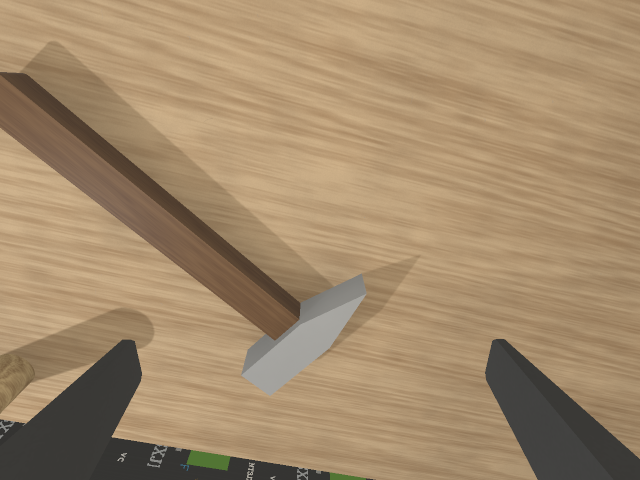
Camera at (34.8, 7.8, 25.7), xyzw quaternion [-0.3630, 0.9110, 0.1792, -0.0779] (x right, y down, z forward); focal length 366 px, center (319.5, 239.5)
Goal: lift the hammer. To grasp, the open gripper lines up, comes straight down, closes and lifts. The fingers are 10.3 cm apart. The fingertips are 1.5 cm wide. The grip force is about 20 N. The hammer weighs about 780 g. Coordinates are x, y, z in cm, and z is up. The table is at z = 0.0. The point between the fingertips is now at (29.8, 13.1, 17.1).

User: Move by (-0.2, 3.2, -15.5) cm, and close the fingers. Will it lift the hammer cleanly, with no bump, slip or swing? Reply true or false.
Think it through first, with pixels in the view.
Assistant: Open fingertips: (214, 236) and (359, 237)
Their height above the table: 1.6 cm
Way in: a finger hits the hammer at (212, 248).
Answer: false

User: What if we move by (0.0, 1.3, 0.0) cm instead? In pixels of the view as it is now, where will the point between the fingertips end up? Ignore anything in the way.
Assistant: (284, 382)

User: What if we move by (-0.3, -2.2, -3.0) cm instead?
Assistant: (364, 267)

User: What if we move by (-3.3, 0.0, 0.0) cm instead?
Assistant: (390, 413)

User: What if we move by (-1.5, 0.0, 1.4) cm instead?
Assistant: (355, 423)
